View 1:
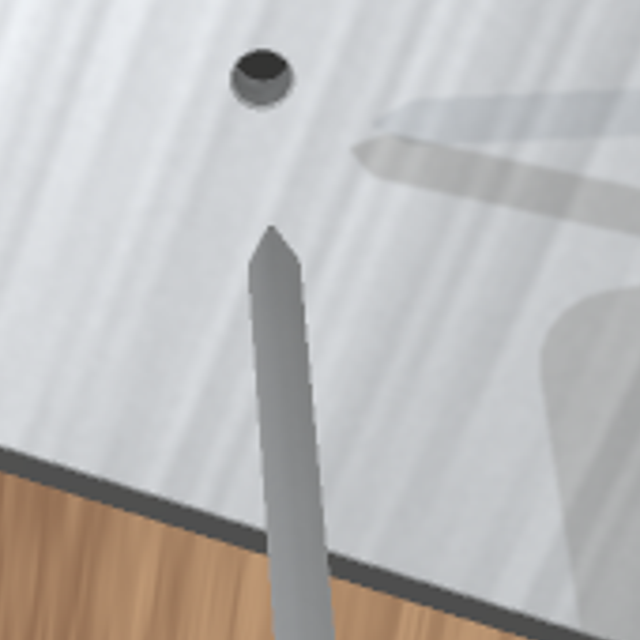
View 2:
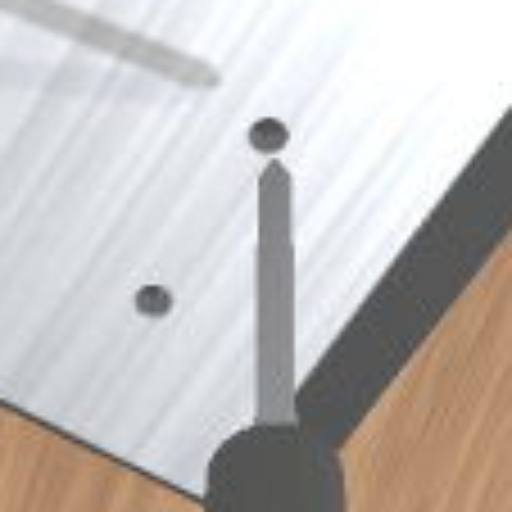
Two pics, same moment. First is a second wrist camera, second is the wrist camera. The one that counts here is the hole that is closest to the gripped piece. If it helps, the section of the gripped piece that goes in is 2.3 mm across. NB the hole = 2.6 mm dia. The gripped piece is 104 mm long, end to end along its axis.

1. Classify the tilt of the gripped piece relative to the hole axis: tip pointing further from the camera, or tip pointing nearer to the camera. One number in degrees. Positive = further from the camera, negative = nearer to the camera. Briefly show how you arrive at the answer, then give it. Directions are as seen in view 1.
If it were straight, the gripped piece would be seen about 27° from end-on
It's seen about 30° from end-on
Its tail end leans 30 - 27 = 3° further from the camera, so its tip points nearer to the camera
So: -3

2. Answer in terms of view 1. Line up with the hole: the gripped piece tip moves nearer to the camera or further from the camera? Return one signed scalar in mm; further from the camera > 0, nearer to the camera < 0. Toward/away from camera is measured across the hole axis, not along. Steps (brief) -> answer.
View 1: tip at [270, 228], hole at [262, 80]
View 2: tip at [275, 159], hole at [268, 136]
Let g be the gap along the axis, d the offset away from view 1's camera, and s the offset to the right in view 1
s ≈ 0.4 mm
In view 1 it looks 6.3 mm out along the axis: 0.42 g + 0.91 d = 6.3
In view 2 it looks 1.6 mm out along the axis: 0.46 g - 0.86 d - 0.23 s = 1.6
Solving: g = 8.9 mm, d = 2.8 mm
So: -2.8

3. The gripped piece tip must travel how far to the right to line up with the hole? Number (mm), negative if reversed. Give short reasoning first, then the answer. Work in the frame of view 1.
Tip at [270, 228], hole at [262, 80]
Gap along the axis ≈ 8.9 mm
Pushed straight in, it lands at [270, 137]
Its miss has a component of 8.5 px to the right
Scale that way ≈ 21.95 px/mm
Offset = 8.5 / 21.95 = 0.4 mm
So: -0.4

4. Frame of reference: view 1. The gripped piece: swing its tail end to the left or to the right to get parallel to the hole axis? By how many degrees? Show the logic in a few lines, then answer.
Tip at [270, 228]
30 mm back along its center line: [303, 629]
If it were straight, that would be at [271, 598]
The difference has a component of 32.9 px to the right
At about 26.48 px/mm, that's 32.9 / 26.48 = 1.2 mm
Its tail end leans asin(1.2 / 30) = 2° that way, so its tip points to the left
So: 2 degrees left
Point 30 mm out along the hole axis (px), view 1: [261, 412]
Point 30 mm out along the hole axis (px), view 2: [282, 362]
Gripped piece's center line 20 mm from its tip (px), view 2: [275, 298]
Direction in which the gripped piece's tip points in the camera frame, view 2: [0.04, -0.55, 0.84]
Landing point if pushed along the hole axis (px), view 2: [271, 100]
